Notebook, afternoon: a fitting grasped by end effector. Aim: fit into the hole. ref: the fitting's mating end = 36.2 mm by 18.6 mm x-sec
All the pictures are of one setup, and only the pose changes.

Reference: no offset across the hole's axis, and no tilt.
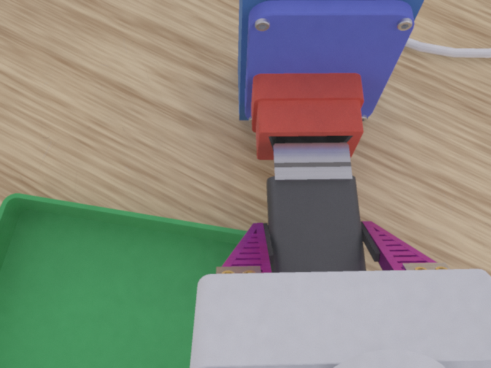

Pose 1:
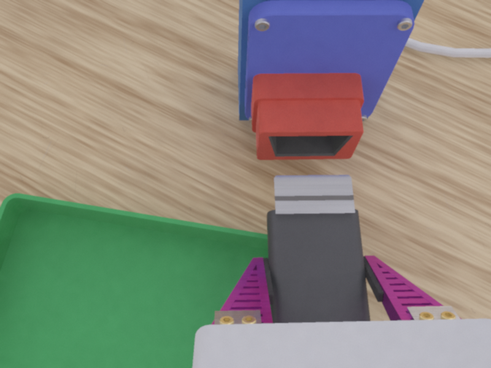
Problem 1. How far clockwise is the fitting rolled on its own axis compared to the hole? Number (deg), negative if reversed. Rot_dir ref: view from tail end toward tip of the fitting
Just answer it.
0
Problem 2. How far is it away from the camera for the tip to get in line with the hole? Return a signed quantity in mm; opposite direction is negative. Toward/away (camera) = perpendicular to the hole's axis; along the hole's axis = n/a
0
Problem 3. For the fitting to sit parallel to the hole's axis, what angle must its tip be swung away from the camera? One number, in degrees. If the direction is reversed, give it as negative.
0
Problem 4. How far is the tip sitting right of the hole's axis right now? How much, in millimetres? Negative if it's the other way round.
0
